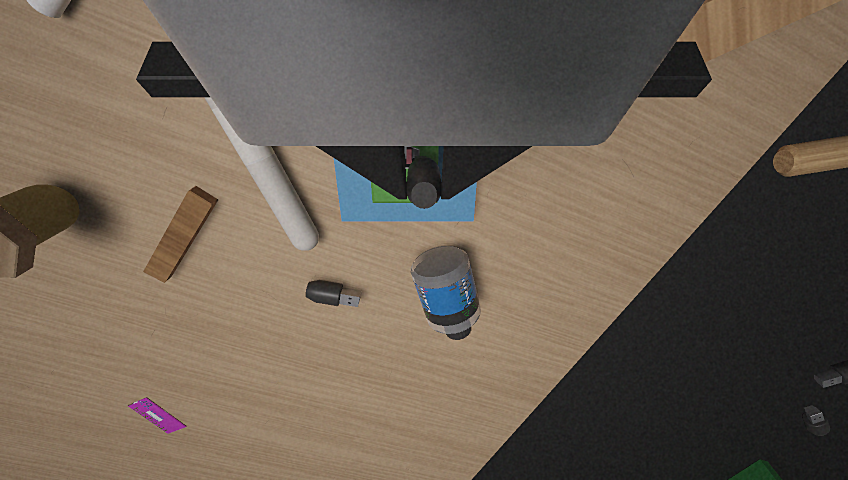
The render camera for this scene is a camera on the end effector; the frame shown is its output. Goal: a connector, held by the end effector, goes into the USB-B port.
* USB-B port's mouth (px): x=409, y=157
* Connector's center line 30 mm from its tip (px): x=424, y=193
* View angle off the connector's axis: 18°
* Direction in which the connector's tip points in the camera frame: [-0.01, -0.50, 0.87]
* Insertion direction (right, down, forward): [0.00, -0.50, 0.86]
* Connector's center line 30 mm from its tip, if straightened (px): x=423, y=193
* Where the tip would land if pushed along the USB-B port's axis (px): x=423, y=161
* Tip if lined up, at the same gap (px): x=408, y=160
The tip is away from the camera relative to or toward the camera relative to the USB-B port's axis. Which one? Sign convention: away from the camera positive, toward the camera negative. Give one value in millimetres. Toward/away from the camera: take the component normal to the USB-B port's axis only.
1.5
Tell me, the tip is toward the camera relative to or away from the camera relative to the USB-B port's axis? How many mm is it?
Away, 1.5 mm
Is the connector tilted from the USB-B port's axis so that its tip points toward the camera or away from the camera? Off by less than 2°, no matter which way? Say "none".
none
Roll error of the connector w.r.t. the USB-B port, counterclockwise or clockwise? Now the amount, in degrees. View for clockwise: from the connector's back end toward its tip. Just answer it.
0°
